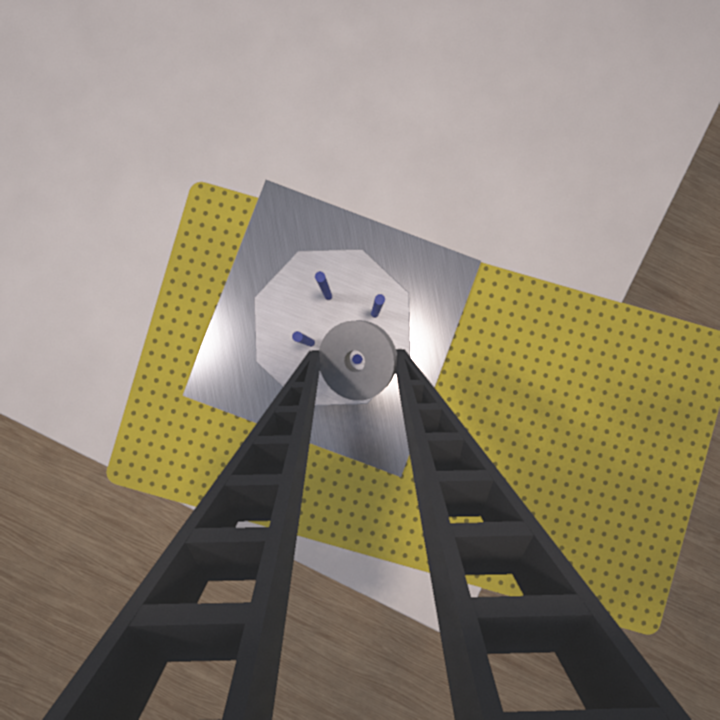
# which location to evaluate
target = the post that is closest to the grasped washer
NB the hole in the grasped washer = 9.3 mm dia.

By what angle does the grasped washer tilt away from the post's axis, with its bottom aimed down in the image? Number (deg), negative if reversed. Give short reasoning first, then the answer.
Bottom at x=359, y=359
10 mm back along its center line: x=351, y=362
If it were straight, that would be at x=360, y=358
The difference has a component of 3.9 px down in the image
At about 2.45 px/mm, that's 3.9 / 2.45 = 1.6 mm
Its top leans asin(1.6 / 10) = 9° that way, so its bottom points up in the image
Answer: -9
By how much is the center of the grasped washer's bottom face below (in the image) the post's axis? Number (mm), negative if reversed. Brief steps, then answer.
Bottom at x=359, y=359, post at x=357, y=359
Gap along the axis ≈ 63.4 mm
Pushed straight on, it lands at x=359, y=360
Its miss has a component of 1.2 px down in the image
Scale that way ≈ 1.57 px/mm
Offset = 1.2 / 1.57 = 0.8 mm
Answer: 0.8
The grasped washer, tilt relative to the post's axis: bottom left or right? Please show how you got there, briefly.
Bottom at x=359, y=359
10 mm back along its center line: x=351, y=362
If it were straight, that would be at x=360, y=358
The difference has a component of 8.7 px left
At about 2.45 px/mm, that's 8.7 / 2.45 = 3.6 mm
Its top leans asin(3.6 / 10) = 21° that way, so its bottom points right
Answer: right
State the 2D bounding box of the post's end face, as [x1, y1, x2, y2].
[352, 353, 362, 364]
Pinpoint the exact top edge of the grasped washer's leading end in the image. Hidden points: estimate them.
x=357, y=320
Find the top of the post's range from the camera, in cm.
20.2 cm
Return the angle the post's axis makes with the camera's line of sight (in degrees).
1 degree
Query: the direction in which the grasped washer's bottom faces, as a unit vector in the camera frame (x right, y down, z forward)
[0.35, -0.15, 0.93]
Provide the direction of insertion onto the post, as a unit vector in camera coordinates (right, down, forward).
[-0.01, 0.01, 1.00]
